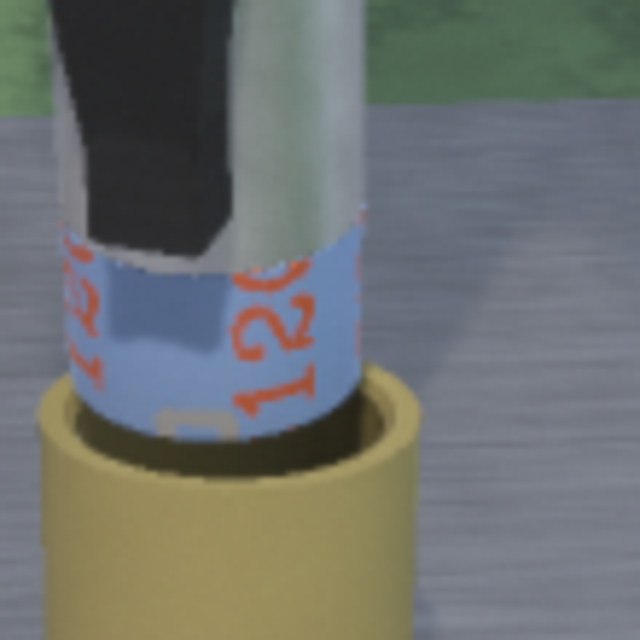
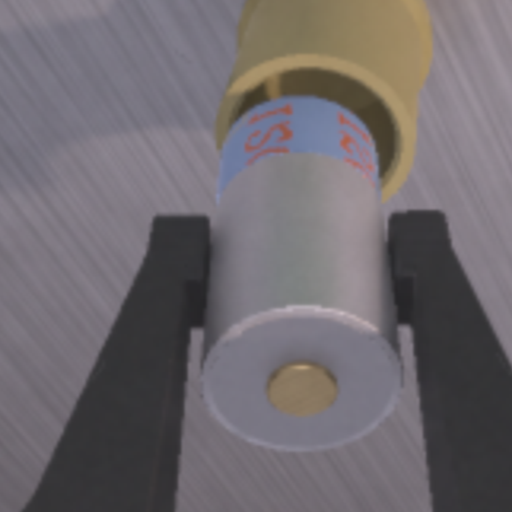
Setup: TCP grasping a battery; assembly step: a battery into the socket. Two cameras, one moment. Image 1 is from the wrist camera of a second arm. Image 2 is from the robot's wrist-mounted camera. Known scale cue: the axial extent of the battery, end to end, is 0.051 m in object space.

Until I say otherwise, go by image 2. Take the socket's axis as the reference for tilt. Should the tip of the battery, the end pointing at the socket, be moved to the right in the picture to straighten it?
Yes
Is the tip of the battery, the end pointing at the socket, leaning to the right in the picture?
No
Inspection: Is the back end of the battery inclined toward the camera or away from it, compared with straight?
The back end is inclined 2.6° toward the camera.
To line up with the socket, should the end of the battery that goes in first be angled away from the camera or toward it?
toward
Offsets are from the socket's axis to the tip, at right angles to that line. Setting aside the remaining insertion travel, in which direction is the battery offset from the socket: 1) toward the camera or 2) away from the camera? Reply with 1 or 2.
2
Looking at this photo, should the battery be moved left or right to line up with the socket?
It should be moved right.
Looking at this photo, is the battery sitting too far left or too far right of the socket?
It's sitting too far left.
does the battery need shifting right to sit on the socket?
yes
